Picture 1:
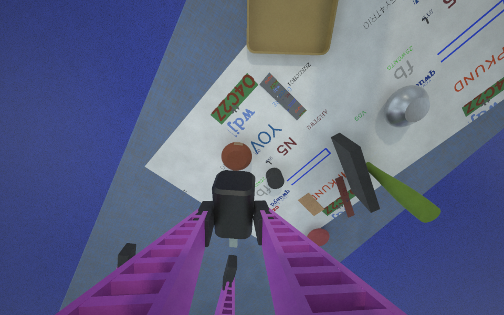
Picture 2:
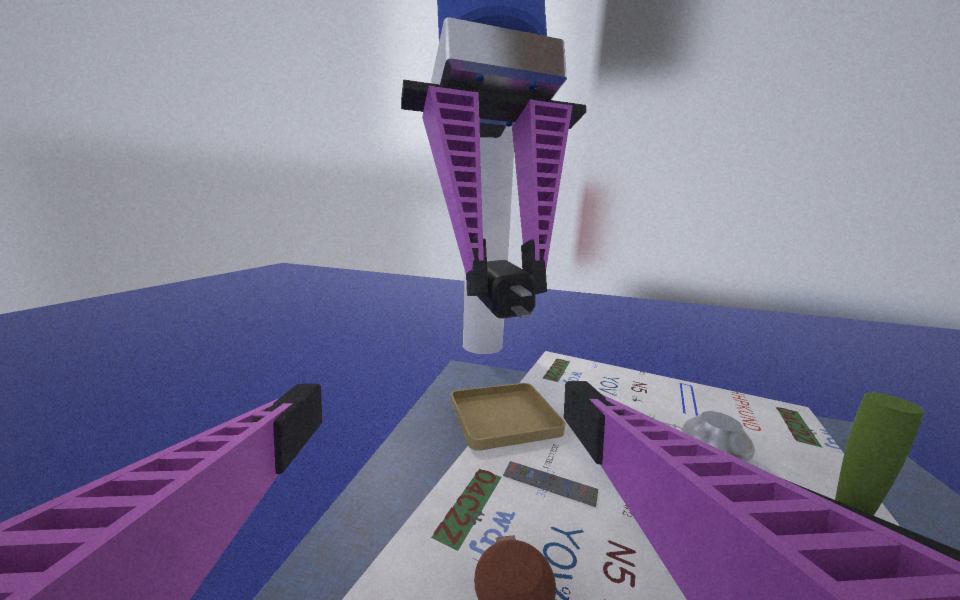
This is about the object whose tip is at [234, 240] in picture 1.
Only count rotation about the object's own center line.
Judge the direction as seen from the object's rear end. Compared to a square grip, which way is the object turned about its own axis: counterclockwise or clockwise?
clockwise

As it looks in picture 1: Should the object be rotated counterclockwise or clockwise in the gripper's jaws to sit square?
counterclockwise

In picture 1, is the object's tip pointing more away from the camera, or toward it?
away

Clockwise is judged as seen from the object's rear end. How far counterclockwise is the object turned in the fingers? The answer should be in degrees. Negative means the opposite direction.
-6
